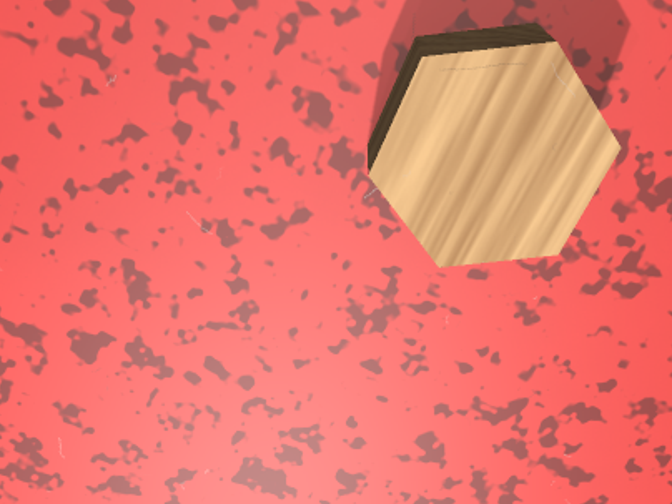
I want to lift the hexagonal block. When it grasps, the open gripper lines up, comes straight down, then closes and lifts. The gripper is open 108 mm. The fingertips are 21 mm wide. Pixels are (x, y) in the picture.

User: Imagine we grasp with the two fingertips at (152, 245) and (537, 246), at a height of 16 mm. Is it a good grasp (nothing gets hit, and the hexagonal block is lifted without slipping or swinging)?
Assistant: No.
